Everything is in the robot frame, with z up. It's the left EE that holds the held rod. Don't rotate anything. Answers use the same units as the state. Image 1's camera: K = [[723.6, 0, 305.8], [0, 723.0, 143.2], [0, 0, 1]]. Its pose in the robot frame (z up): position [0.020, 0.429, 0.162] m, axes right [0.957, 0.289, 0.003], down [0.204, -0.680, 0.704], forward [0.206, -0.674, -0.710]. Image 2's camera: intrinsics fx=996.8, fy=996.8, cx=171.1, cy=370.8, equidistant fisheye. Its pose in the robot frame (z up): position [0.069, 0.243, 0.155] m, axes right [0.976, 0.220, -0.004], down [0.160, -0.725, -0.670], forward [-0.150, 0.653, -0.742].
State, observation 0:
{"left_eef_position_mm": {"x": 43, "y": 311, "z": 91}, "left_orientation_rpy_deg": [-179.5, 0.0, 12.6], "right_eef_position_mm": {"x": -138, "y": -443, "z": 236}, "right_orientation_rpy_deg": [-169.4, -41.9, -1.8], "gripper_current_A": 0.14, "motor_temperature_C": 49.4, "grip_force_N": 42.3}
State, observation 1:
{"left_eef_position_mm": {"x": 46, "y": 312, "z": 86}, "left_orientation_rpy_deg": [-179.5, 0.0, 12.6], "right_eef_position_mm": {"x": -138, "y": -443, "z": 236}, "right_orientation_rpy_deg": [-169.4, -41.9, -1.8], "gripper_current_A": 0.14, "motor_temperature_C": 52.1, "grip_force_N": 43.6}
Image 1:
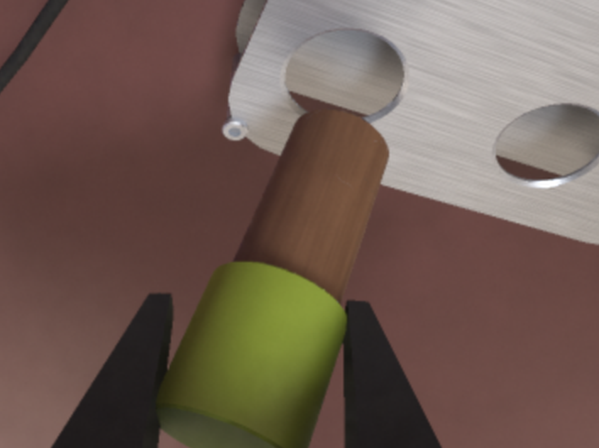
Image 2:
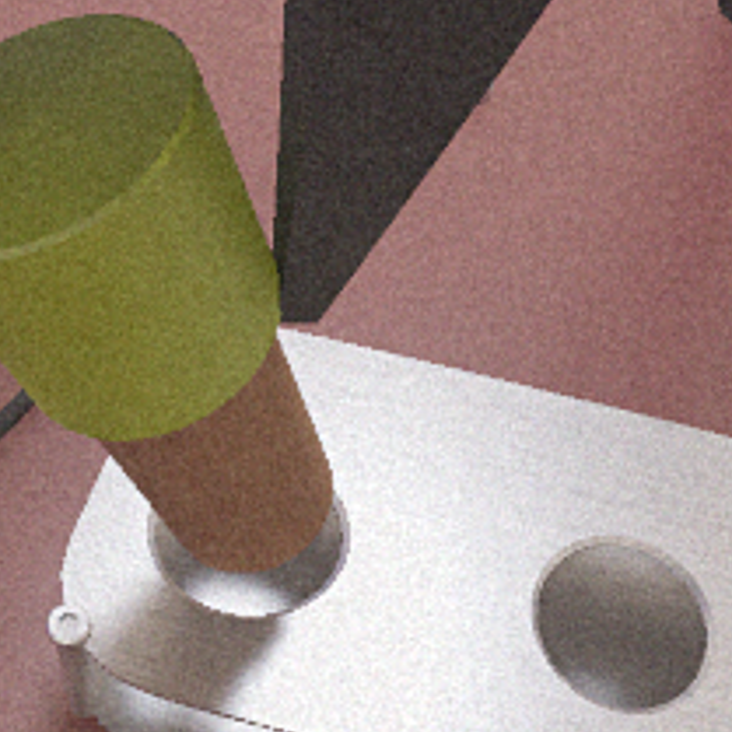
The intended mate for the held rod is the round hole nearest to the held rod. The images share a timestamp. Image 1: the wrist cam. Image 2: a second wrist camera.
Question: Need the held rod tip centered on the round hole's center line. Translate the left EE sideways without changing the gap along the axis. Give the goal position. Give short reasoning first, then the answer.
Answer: Now at {"x": 46, "y": 312, "z": 86}
Move by {"x": -1, "y": 5, "z": 0}
x: 46 - 1 = 45
y: 312 + 5 = 317
z: 86 + 0 = 86
=> {"x": 45, "y": 317, "z": 86}

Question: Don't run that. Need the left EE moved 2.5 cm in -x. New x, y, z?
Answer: {"x": 21, "y": 312, "z": 86}
